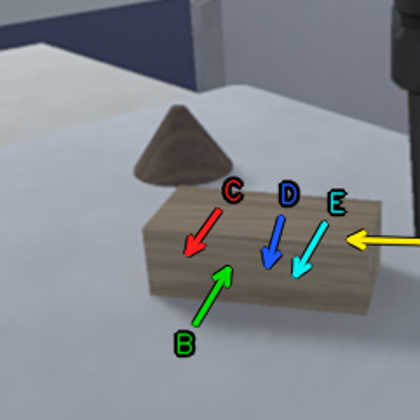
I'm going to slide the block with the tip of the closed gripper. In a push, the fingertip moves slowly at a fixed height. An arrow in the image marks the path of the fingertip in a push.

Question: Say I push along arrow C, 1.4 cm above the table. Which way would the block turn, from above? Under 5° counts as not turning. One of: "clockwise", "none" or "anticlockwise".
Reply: anticlockwise
